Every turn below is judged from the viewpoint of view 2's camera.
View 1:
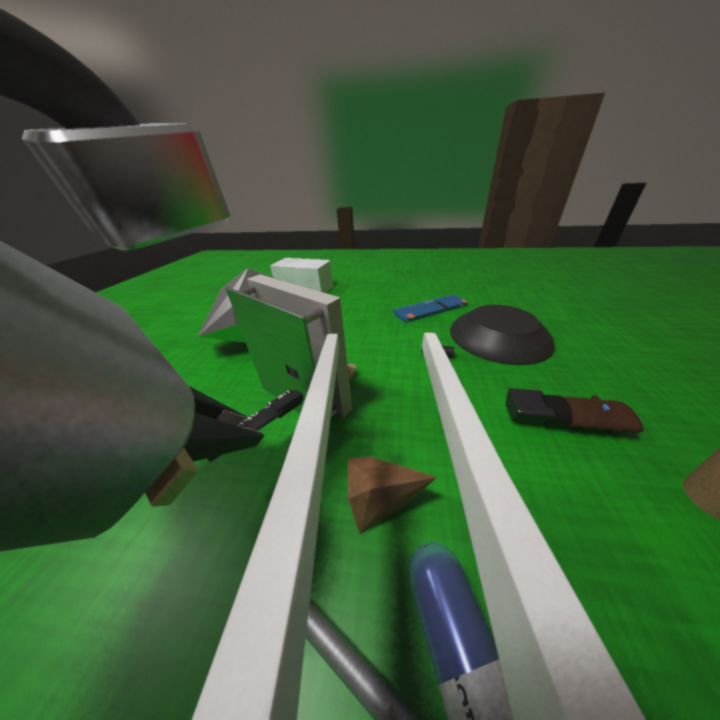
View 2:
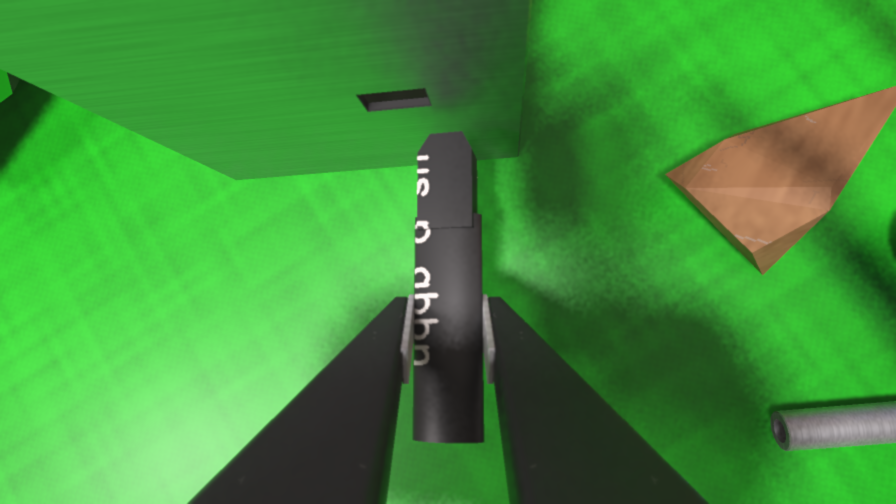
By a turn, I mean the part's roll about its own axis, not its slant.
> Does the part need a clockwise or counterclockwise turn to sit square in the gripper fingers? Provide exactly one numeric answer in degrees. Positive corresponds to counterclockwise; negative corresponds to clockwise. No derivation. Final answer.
-12
